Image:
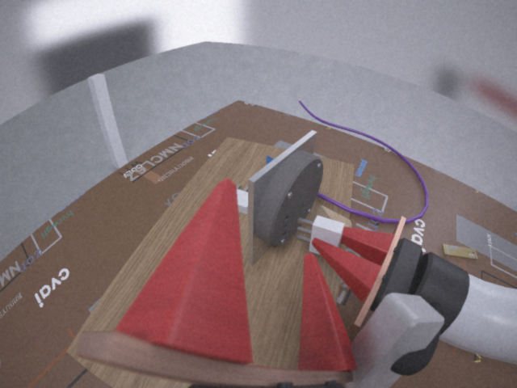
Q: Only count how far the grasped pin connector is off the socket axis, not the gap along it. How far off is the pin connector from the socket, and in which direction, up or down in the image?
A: 3.7 mm up

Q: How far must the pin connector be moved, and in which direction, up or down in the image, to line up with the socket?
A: 3.7 mm down

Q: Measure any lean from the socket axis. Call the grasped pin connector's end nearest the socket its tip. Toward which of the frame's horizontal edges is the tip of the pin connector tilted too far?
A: Toward the bottom edge

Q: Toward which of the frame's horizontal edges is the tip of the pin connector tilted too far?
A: Toward the bottom edge

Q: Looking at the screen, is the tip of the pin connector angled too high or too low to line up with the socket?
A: Too low
